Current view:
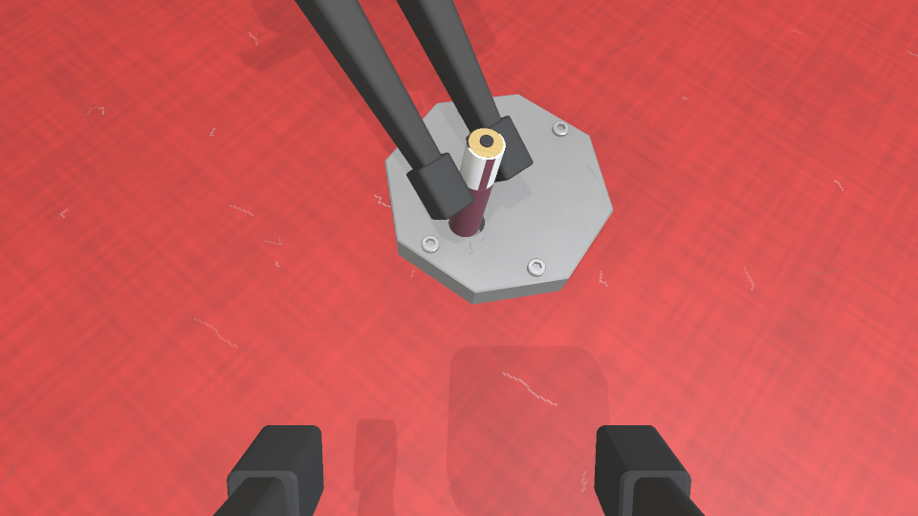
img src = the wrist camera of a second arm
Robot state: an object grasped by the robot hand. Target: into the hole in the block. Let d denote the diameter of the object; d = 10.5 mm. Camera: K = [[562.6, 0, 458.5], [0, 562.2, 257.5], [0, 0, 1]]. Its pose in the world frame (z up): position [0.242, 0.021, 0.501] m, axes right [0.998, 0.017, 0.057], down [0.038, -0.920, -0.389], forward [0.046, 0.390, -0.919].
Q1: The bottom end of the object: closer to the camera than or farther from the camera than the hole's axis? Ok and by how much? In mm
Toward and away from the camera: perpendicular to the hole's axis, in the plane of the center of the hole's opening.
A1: 1 mm closer
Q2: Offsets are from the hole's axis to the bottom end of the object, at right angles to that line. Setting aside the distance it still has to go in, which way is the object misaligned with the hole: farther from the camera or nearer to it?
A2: Nearer
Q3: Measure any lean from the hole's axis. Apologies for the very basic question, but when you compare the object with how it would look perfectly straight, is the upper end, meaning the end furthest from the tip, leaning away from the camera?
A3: Yes
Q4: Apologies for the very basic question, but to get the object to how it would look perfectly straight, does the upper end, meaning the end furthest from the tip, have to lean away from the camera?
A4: No
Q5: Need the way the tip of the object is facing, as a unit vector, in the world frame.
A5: [-0.07, -0.06, -1.00]
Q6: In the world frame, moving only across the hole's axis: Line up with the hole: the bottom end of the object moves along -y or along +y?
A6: +y
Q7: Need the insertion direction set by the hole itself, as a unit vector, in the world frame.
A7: [0.00, 0.00, -1.00]
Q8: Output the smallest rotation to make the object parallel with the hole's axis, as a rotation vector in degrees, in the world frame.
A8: [3, -4, 0]
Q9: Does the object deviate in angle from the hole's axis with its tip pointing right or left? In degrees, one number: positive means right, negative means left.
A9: -3
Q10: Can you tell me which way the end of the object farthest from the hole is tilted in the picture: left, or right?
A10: Right
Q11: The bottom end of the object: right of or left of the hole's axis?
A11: Left
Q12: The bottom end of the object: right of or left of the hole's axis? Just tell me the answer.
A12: Left
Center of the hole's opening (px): (468, 222)
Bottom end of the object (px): (464, 223)
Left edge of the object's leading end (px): (449, 221)
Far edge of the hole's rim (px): (470, 207)
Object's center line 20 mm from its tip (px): (472, 191)
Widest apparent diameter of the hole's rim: 33 px
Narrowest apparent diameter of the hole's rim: 29 px
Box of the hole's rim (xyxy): [452, 207, 484, 236]
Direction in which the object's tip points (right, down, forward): [-0.13, 0.44, 0.89]
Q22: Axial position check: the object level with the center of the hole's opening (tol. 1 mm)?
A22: Yes
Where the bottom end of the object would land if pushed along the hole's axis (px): (463, 224)
